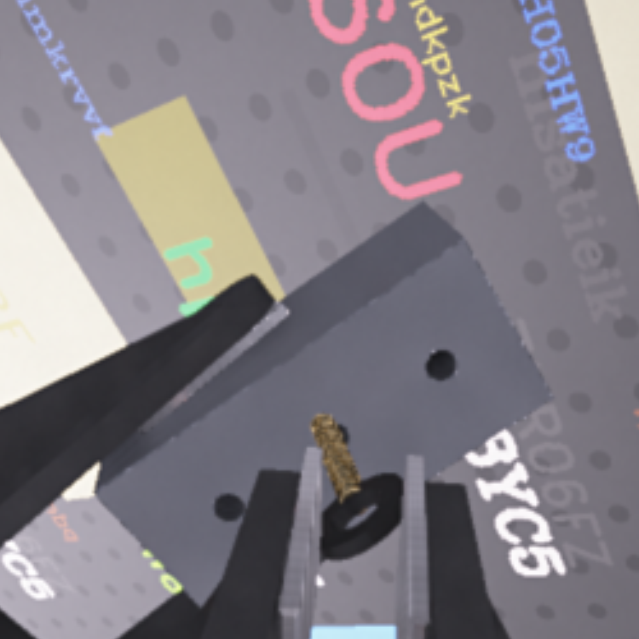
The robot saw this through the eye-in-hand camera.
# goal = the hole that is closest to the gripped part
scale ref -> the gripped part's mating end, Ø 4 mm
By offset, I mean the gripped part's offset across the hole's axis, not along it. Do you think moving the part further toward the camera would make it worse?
Yes
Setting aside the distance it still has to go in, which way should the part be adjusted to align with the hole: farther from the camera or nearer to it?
Farther
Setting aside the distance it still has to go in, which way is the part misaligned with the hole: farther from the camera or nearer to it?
Nearer
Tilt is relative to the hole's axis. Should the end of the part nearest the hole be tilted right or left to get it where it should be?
right
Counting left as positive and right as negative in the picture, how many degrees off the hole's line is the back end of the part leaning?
-2°
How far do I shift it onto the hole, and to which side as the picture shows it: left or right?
1.0 mm to the right
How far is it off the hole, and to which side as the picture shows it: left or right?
1.0 mm to the left
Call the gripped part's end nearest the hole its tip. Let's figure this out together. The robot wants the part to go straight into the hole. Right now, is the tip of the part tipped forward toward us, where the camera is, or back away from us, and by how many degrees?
Back away from us, 2 degrees.
